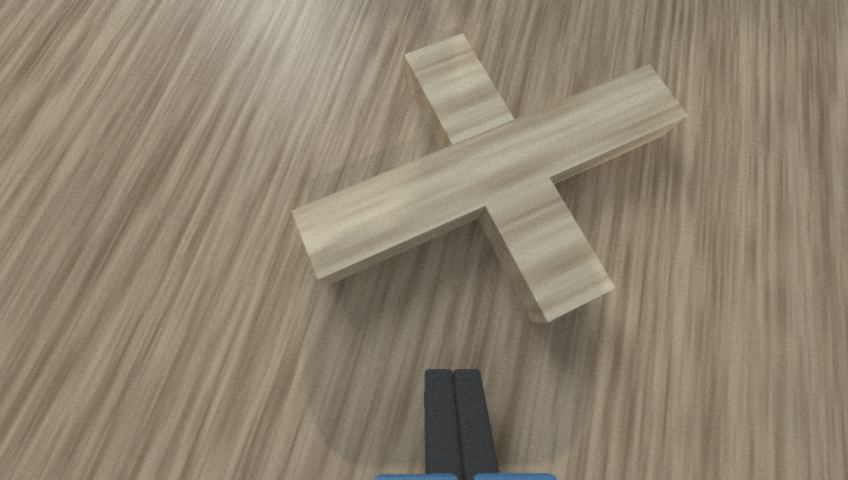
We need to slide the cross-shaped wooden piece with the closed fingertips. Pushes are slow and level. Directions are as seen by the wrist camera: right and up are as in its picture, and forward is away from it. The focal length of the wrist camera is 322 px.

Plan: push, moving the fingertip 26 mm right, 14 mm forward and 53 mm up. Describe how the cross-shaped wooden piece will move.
It slides, and turns counterclockwise by about 20° (seen from above).

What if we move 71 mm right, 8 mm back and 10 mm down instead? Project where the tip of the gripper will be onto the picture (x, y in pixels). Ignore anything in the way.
(720, 435)

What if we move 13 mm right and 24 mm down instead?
(494, 467)
